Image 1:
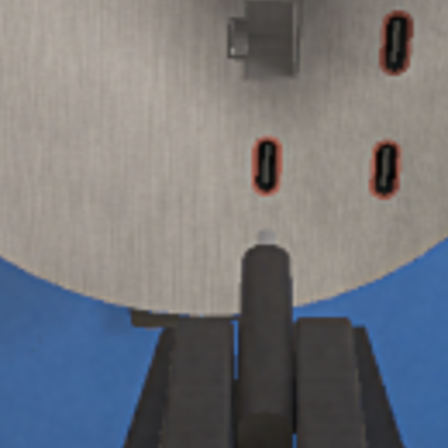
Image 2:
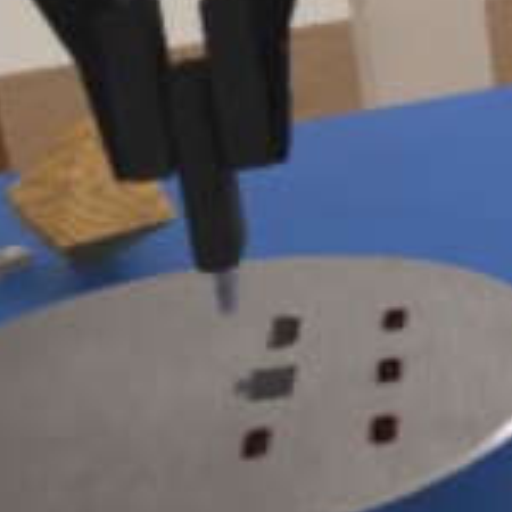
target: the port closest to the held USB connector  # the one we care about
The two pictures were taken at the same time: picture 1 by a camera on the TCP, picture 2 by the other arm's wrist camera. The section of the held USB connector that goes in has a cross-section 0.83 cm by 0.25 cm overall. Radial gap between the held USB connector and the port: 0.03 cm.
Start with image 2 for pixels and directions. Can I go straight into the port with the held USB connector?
Yes. It's lined up and straight, so push it straight in.
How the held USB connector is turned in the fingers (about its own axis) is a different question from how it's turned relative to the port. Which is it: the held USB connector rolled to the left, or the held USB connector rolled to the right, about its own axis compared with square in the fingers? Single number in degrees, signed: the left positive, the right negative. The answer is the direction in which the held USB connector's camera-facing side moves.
+3
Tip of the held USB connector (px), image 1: [265, 255]
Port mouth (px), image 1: [266, 166]
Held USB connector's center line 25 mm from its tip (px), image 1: [264, 404]
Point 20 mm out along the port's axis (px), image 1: [266, 248]
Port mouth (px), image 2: [256, 443]
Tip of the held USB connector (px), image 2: [230, 303]
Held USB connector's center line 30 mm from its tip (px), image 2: [192, 89]
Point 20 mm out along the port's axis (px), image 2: [233, 310]
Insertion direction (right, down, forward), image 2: [0.11, 0.93, 0.34]
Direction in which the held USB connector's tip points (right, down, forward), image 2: [0.11, 0.93, 0.34]
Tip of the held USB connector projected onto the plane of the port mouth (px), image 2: [255, 443]
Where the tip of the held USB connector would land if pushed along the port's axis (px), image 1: [266, 167]
